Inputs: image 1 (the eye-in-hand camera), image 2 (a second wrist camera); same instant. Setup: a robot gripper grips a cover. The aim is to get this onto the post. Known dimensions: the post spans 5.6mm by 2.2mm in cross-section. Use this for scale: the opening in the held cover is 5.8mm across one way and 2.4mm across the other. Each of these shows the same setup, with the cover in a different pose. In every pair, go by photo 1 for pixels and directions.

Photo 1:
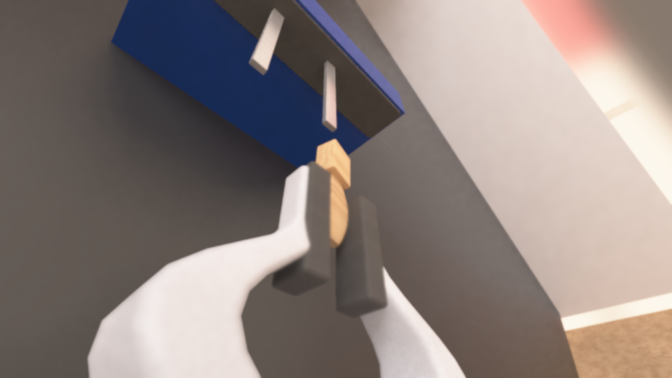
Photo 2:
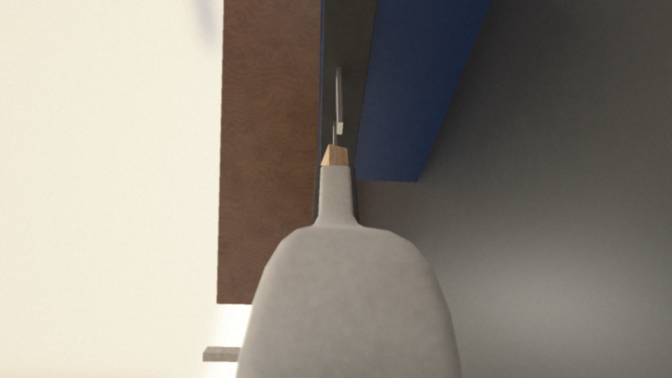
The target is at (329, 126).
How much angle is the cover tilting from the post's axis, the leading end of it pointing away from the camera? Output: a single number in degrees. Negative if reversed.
0
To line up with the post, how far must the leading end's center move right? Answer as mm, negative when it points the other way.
-1.6
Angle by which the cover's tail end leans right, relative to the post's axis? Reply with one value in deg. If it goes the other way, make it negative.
-2
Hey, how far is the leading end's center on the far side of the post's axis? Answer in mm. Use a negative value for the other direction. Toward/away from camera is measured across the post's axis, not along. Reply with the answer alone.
-1.6
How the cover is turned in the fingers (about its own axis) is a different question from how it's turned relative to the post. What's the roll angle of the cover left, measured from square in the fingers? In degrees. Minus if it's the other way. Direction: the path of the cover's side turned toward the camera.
-15

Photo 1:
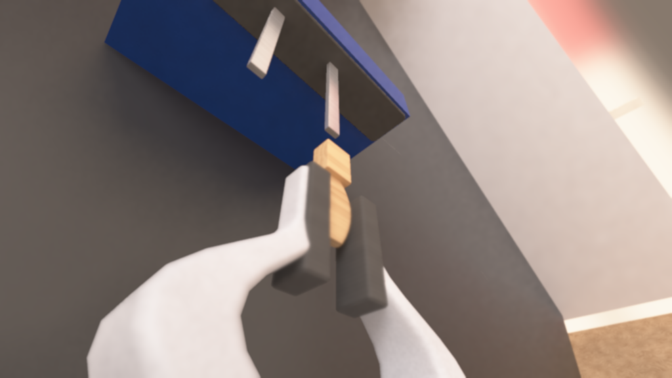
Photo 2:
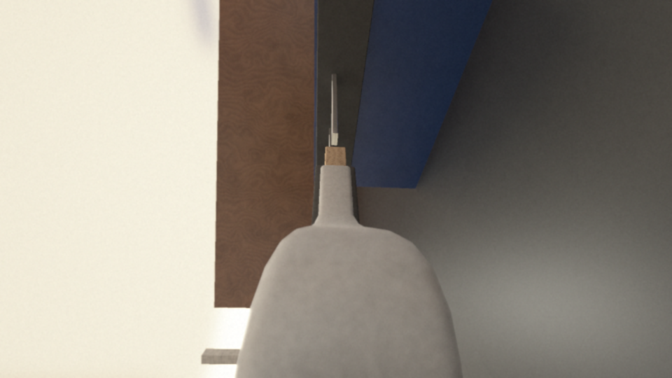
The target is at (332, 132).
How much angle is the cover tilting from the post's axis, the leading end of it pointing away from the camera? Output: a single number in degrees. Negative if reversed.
0
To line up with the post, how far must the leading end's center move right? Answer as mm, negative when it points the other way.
0.0
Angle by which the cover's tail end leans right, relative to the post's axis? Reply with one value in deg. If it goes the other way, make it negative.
0
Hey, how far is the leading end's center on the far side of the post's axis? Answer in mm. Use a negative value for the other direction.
0.0
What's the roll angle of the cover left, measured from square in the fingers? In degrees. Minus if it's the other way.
0

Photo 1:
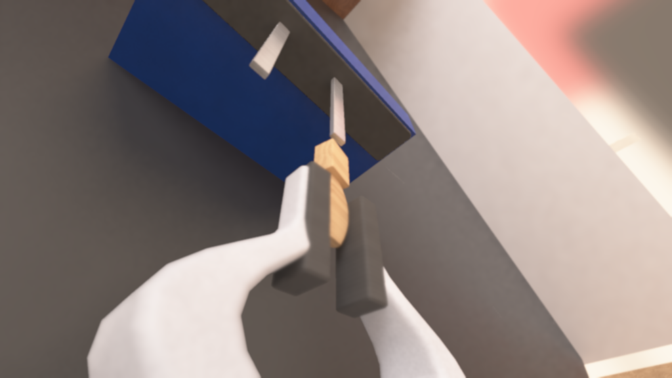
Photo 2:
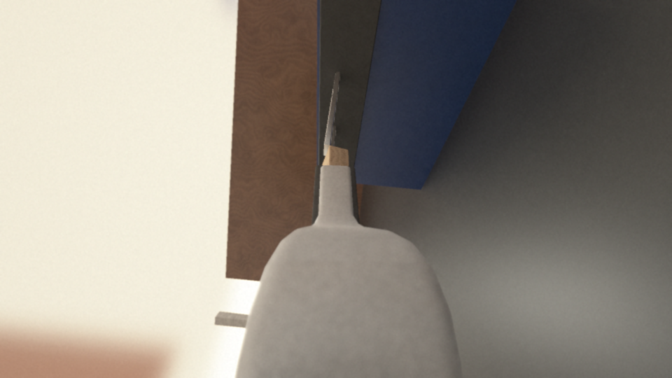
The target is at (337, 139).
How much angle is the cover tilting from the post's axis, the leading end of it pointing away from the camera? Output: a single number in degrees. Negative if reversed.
-7
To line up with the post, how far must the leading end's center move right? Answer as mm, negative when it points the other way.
1.9
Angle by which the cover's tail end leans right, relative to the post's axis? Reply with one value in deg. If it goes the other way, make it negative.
0
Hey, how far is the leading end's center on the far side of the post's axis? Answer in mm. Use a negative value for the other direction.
2.6
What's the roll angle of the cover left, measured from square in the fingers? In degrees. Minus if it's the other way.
-14

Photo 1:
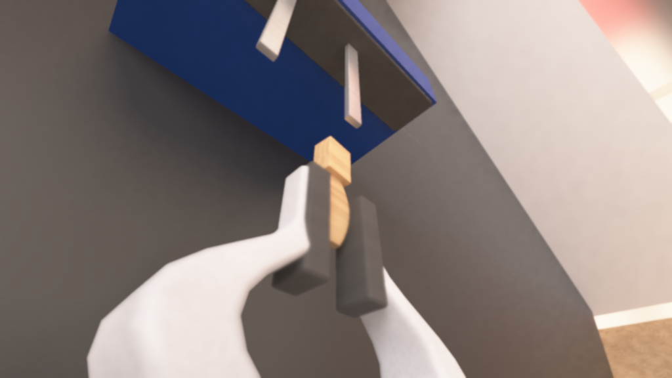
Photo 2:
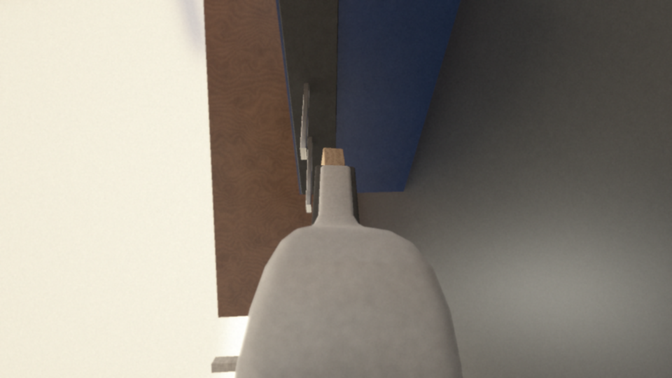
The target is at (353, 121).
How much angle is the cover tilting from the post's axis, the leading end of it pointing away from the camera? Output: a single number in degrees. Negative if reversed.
-2
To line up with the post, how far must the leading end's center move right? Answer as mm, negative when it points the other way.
6.5
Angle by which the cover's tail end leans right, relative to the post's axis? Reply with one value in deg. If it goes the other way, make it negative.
0
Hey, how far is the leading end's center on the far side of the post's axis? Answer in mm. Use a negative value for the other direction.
7.9
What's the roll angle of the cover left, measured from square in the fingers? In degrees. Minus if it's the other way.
-4

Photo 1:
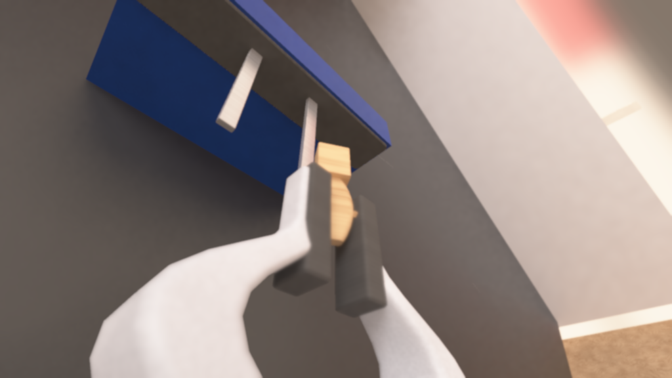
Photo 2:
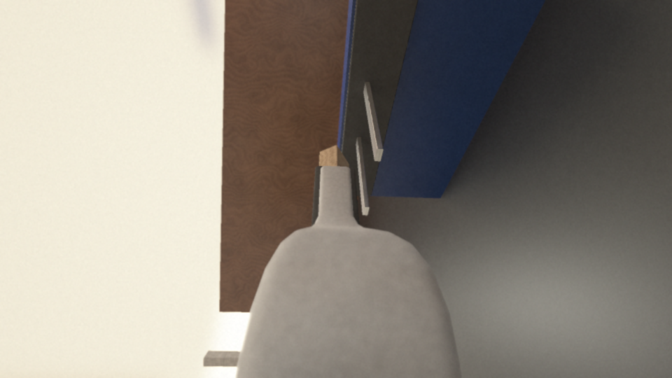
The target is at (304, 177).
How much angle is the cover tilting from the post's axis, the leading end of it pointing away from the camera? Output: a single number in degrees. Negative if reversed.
0
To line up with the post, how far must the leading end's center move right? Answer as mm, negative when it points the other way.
-8.9
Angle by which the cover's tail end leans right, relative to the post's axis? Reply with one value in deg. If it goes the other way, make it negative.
0
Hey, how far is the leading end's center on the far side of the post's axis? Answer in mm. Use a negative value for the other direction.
-13.1
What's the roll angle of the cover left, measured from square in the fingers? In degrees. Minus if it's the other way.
30
